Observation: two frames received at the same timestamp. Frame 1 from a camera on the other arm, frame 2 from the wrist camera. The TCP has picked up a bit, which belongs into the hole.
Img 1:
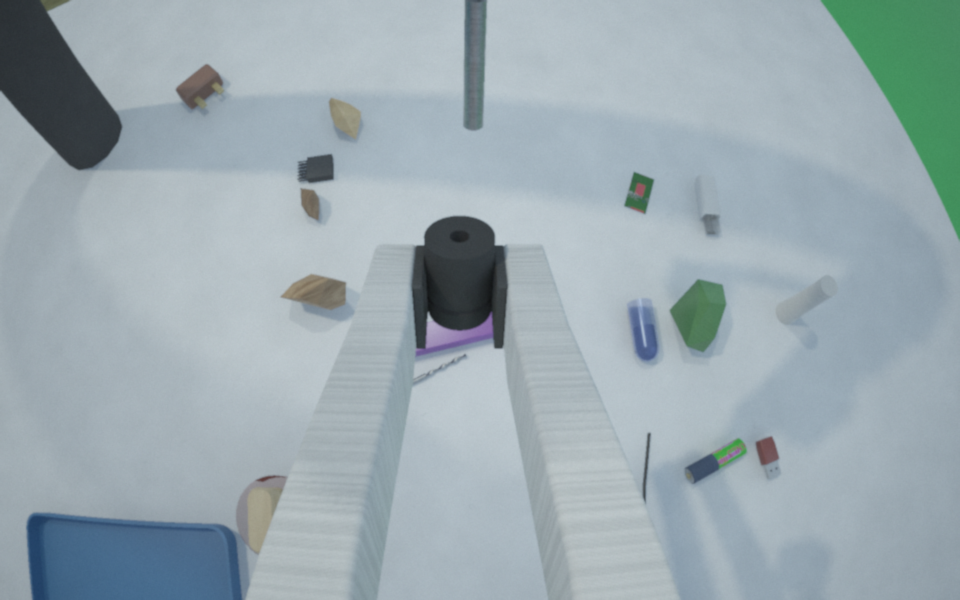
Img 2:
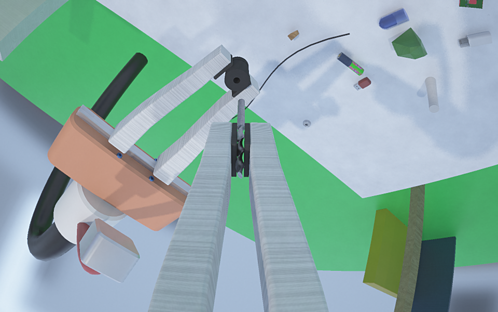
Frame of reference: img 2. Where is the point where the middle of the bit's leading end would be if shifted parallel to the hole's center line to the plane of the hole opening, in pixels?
x=241, y=81

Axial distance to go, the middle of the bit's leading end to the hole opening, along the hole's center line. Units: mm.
26 mm

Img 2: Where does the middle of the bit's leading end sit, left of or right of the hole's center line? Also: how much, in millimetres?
3 mm right

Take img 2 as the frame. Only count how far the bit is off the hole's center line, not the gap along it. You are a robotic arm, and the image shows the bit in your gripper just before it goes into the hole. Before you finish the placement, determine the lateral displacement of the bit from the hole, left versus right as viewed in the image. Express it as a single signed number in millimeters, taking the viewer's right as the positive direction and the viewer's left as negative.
+3 mm

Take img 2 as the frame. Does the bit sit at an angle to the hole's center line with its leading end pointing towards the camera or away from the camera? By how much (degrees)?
0°

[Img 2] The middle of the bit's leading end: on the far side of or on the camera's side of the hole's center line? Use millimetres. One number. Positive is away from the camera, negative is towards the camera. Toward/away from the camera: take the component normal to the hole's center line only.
0

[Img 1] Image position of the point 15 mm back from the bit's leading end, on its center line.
x=474, y=56

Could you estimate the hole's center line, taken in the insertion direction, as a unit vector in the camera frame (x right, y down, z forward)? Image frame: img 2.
[-0.01, -0.66, 0.75]

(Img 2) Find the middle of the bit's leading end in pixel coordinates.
x=241, y=101

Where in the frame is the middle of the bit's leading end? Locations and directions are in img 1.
x=473, y=127

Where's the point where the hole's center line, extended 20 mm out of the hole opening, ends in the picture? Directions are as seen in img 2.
x=235, y=95

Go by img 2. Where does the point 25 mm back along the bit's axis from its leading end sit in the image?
x=240, y=126

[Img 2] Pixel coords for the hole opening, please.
x=236, y=80

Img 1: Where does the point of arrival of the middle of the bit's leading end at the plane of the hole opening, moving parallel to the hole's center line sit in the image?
x=471, y=230

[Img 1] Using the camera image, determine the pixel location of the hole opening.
x=459, y=236

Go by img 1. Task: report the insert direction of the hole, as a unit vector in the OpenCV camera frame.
[-0.02, 0.71, 0.70]
